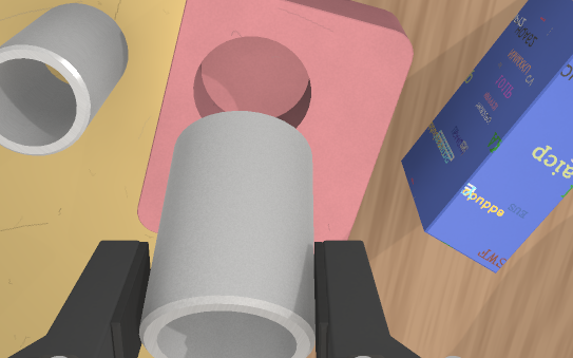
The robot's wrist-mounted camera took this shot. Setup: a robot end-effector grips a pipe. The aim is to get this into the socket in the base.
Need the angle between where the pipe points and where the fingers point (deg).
22°
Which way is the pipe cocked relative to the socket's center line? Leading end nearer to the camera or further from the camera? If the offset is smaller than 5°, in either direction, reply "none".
Nearer
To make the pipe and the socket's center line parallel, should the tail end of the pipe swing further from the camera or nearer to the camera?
Nearer
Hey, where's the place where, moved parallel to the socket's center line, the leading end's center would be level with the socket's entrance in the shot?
(253, 87)
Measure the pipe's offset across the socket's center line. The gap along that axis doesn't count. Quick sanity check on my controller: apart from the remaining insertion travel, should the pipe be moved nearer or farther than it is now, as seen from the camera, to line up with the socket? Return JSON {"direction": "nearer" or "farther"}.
{"direction": "farther"}
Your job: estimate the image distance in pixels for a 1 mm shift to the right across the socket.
2.9
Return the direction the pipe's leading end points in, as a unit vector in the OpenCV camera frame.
[0.01, -0.65, 0.76]
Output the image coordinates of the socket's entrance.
(252, 92)
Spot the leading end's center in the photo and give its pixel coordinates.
(243, 158)
